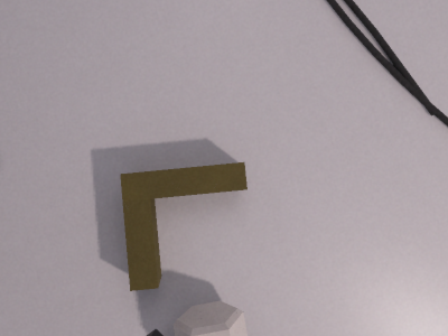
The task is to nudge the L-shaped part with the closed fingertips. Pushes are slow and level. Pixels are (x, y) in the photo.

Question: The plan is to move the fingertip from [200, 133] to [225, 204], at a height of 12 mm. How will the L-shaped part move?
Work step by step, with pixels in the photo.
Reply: In the photo, it goes mostly down.
The center of mass is at [167, 205].
The push's line passes right of the center of mass.
Pushing down, right of the center of mass, turns it clockwise.
Answer: It slides, and turns clockwise by about 40° (seen from above).
